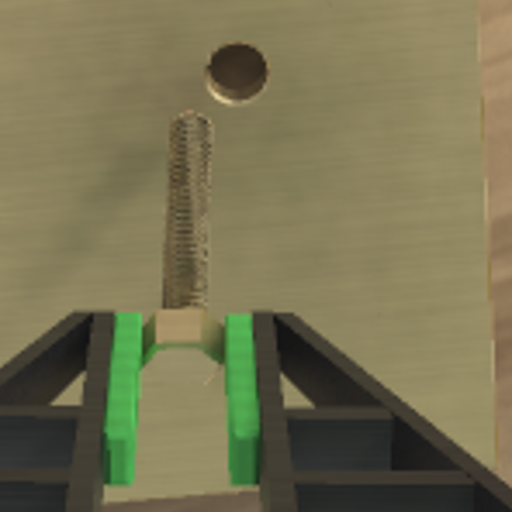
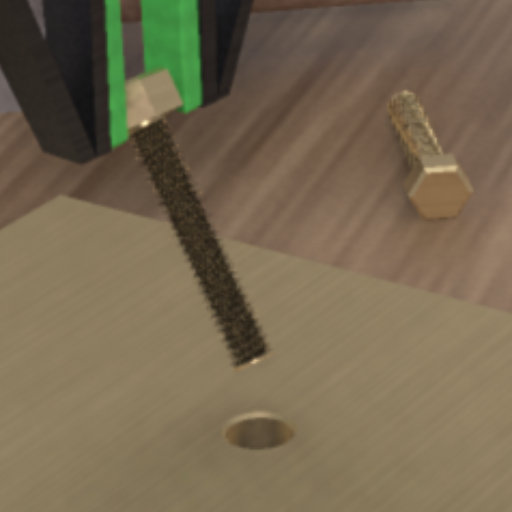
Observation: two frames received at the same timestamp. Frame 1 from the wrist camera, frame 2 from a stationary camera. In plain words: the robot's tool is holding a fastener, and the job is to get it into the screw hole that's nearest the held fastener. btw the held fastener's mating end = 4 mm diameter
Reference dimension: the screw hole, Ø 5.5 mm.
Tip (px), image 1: (190, 124)
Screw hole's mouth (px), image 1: (237, 73)
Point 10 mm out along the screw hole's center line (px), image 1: (240, 106)
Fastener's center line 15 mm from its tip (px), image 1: (185, 261)
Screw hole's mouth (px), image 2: (259, 430)
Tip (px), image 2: (254, 362)
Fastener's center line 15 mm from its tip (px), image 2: (179, 197)
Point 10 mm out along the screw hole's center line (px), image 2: (255, 321)
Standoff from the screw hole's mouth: 3.3 mm
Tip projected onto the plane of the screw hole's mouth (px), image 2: (256, 396)
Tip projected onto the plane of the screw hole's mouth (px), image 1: (190, 113)
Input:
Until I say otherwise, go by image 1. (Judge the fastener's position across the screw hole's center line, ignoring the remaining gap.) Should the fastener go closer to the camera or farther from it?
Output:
Closer
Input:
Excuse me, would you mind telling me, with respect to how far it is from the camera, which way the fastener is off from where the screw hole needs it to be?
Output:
Too far from the camera
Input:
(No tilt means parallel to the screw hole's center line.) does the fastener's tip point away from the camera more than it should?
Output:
no
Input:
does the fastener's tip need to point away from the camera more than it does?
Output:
yes
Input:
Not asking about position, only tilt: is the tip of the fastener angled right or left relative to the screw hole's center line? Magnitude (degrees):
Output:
3 degrees right
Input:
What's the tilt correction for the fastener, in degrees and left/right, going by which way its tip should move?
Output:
3° left
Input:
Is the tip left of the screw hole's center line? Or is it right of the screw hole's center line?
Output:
Left
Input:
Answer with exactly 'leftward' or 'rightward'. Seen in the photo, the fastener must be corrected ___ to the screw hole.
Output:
rightward
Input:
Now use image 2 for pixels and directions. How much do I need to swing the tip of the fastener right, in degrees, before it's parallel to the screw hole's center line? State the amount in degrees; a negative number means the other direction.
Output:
-23
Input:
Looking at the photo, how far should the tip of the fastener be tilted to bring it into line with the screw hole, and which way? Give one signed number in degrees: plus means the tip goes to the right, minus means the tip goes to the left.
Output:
-23°
